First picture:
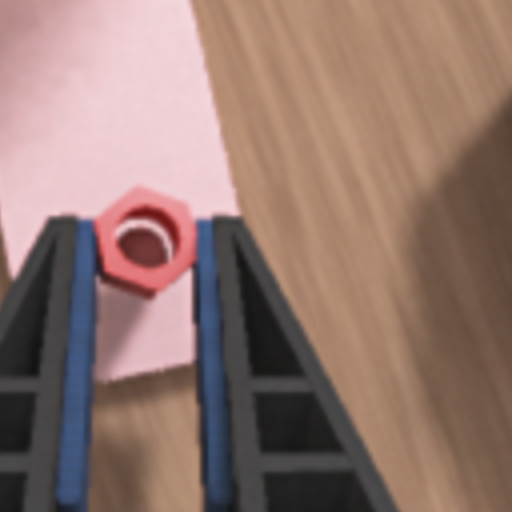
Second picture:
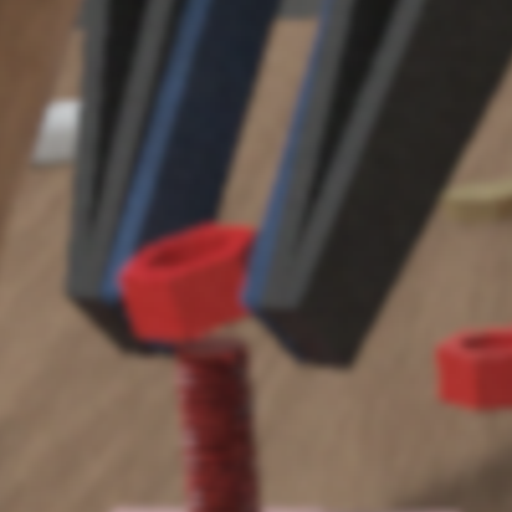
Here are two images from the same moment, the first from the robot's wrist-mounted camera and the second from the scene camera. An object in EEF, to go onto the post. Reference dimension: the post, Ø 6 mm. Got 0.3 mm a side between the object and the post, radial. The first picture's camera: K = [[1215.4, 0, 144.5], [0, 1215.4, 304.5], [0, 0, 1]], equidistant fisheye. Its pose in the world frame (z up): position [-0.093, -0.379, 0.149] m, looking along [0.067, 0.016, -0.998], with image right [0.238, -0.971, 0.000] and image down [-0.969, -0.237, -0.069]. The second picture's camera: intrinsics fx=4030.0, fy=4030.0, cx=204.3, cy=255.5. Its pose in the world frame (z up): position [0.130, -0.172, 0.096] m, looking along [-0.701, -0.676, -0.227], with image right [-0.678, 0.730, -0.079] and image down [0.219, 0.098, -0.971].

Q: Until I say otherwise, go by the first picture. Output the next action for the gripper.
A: Tilt the object's top 9 degrees left and 9 degrees toward the bottom of the picture, pivoting on its lower end. Then slide it straight on.

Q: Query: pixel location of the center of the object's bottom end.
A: (140, 250)

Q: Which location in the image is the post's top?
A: (140, 253)

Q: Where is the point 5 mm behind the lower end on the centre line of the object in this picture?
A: (148, 237)

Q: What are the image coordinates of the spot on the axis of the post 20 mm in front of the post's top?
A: (139, 228)

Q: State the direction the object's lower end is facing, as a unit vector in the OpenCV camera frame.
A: [-0.16, 0.22, 0.96]

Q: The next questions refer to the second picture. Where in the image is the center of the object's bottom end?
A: (208, 314)

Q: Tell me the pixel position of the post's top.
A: (211, 344)

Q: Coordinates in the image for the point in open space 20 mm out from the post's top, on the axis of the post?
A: (189, 82)

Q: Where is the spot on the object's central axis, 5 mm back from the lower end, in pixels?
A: (188, 253)

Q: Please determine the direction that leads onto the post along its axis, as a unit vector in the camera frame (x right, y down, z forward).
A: [0.08, 0.97, 0.23]

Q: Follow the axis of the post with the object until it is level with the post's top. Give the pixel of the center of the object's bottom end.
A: (210, 344)

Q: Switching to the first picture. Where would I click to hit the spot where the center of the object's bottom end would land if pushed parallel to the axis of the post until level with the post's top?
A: (140, 252)

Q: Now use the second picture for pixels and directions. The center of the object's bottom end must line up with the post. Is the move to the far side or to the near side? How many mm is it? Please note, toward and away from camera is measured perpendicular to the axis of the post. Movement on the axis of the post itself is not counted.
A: 0.0 mm
